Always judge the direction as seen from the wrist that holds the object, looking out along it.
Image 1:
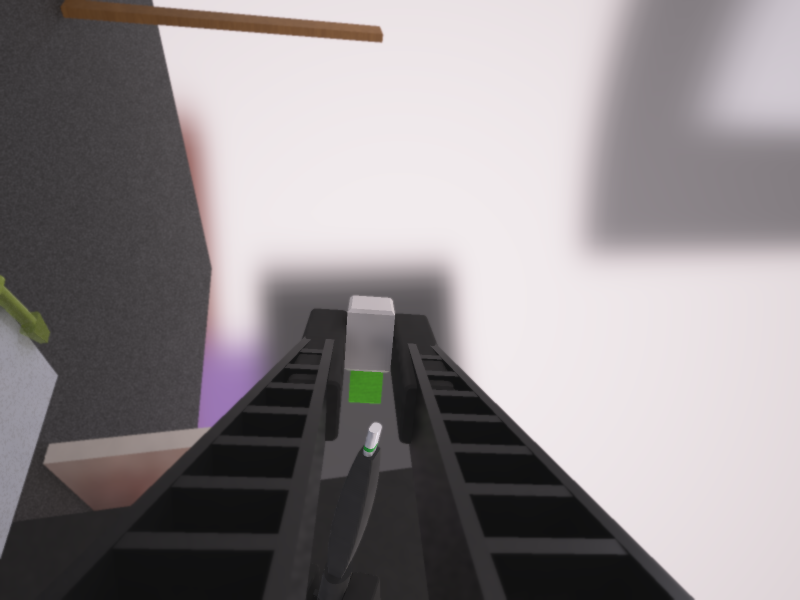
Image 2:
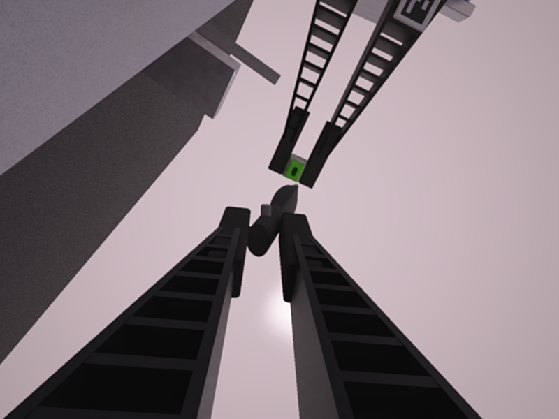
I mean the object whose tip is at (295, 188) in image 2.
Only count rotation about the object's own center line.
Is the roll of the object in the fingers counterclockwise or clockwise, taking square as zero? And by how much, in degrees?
counterclockwise, 5°
